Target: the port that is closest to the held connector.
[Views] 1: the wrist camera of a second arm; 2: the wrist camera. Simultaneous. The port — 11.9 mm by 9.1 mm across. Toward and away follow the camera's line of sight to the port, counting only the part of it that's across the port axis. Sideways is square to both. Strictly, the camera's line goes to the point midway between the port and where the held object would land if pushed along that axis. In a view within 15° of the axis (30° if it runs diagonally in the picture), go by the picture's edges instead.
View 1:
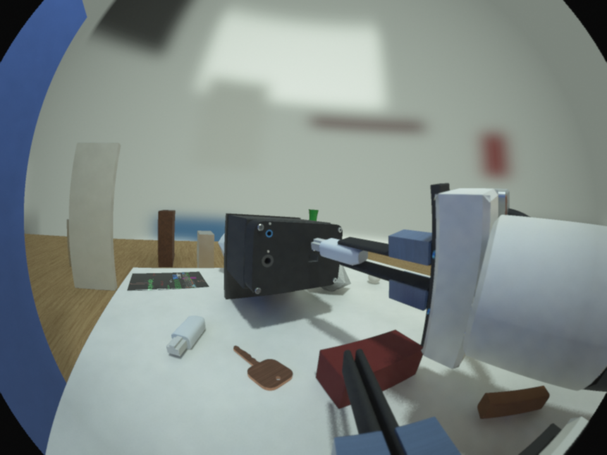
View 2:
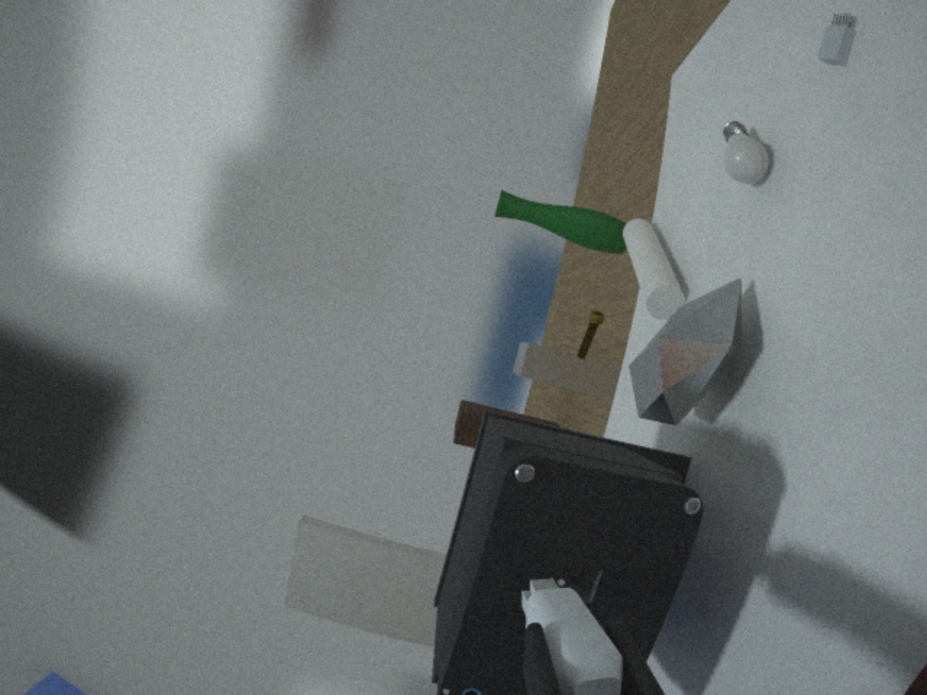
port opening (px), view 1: (313, 258)
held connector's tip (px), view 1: (315, 244)
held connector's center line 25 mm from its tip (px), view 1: (334, 249)
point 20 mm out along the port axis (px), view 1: (326, 262)
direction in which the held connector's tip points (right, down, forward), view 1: [-0.61, -0.11, 0.79]
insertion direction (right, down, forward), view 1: [-0.55, -0.10, 0.83]
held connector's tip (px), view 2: (540, 596)
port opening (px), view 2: (586, 585)
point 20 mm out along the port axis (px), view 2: (605, 616)
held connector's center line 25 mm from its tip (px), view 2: (560, 635)
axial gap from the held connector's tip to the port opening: 6.2 mm
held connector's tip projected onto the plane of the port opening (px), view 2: (537, 587)
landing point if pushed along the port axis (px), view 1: (312, 243)

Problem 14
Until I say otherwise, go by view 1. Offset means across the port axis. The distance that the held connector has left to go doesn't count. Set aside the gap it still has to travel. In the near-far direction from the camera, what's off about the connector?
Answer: It's too near the camera.

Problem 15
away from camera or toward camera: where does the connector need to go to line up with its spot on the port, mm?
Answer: away from camera, 7.3 mm

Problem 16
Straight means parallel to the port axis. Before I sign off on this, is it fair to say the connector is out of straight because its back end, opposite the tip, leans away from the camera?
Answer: Yes

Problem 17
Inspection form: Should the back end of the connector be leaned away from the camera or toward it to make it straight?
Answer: The back end should be leaned 4° toward the camera.

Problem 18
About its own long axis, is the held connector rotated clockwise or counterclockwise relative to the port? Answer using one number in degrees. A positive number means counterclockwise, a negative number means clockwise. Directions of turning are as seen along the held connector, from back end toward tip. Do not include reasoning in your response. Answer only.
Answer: 14

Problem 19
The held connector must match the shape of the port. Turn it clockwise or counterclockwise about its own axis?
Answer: clockwise

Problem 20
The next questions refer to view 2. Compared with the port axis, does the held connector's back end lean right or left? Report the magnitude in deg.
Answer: right, 3°
